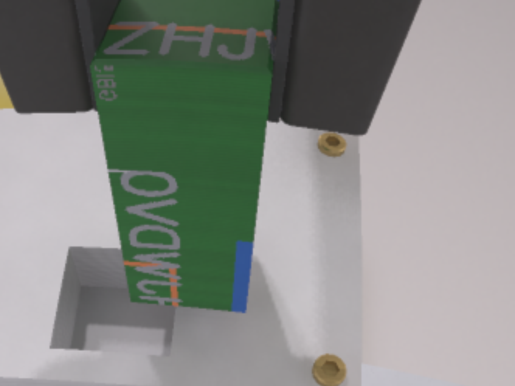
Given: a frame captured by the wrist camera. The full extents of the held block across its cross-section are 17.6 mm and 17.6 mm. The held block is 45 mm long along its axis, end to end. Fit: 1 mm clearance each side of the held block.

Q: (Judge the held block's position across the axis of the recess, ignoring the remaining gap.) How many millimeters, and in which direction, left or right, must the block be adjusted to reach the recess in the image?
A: 13.0 mm, left
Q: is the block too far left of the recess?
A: no
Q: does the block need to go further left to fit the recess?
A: yes
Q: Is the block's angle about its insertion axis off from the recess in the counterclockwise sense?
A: No.
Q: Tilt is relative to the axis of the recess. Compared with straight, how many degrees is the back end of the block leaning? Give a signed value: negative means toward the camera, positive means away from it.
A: +6.3°
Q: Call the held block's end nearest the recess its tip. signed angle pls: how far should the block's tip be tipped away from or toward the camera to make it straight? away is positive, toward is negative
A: +6.3°
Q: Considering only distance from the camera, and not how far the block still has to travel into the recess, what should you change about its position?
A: Move it closer to the camera
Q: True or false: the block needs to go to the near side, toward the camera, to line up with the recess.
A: True
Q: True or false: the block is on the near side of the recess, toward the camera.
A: False
